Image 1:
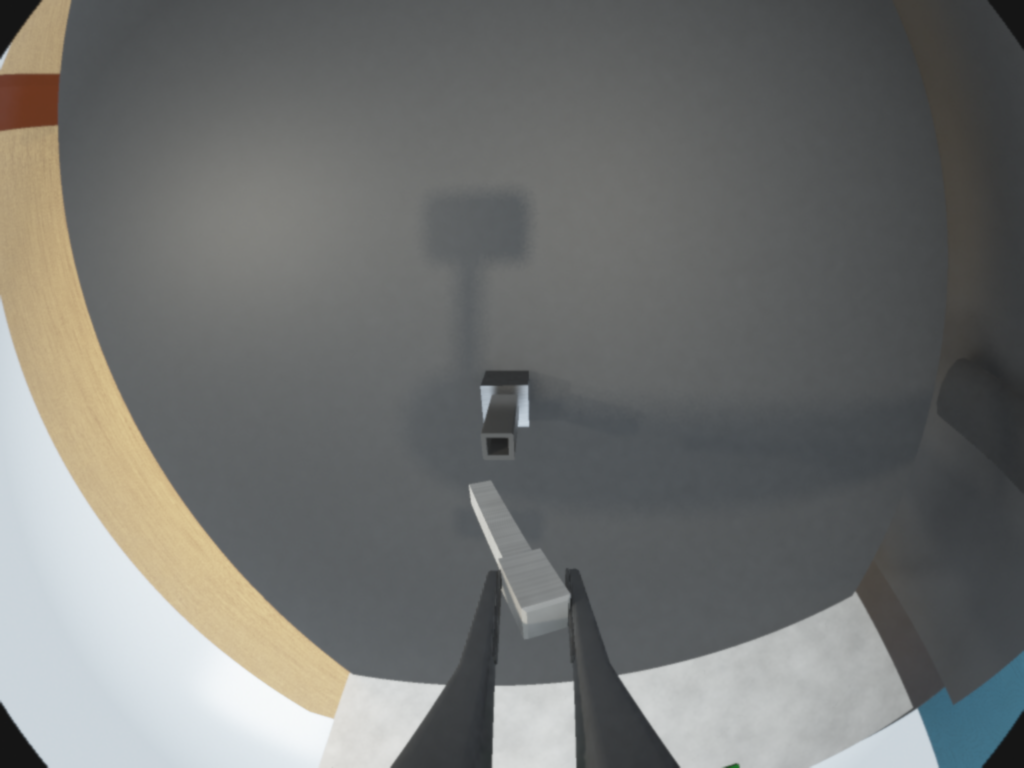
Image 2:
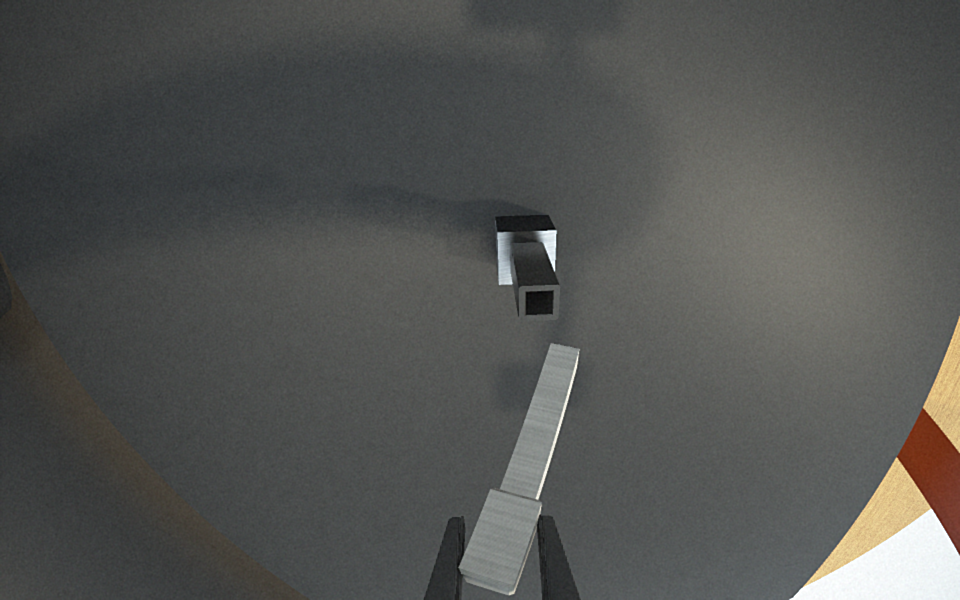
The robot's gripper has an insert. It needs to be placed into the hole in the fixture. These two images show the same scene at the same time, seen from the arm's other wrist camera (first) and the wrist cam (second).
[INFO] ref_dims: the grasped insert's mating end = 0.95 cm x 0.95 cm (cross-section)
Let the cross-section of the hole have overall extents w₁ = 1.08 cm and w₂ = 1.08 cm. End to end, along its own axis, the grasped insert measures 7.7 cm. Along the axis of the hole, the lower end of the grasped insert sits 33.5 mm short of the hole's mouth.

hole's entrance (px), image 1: (497, 447)
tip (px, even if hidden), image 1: (480, 491)
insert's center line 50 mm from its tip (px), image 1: (516, 561)
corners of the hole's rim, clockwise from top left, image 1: (486, 437), (508, 438), (509, 455), (487, 455)
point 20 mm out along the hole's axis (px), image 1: (493, 471)
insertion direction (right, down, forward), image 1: [0.06, -0.41, 0.91]
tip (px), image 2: (564, 354)
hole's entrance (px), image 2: (539, 303)
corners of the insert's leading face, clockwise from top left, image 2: (552, 343), (578, 348), (575, 365), (551, 359)
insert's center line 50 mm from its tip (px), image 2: (520, 491)
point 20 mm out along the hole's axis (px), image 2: (546, 332)
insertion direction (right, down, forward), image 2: [-0.02, -0.51, 0.86]
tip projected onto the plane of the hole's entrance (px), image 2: (549, 302)
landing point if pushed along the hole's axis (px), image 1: (490, 447)
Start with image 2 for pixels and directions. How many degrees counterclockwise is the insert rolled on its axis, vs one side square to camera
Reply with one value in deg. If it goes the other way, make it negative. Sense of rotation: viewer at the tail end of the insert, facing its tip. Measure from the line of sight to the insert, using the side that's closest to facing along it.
6.8
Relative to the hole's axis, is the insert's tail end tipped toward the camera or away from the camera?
away
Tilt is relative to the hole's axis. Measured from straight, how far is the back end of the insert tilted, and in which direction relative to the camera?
5.9°, away from the camera
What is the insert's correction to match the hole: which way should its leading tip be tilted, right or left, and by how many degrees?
Left, 24.1 degrees
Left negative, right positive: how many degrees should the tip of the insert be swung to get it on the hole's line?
-24.1°
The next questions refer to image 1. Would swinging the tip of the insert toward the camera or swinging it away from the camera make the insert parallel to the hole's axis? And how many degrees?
toward, 17.0 degrees
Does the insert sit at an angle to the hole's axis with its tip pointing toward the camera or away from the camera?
away
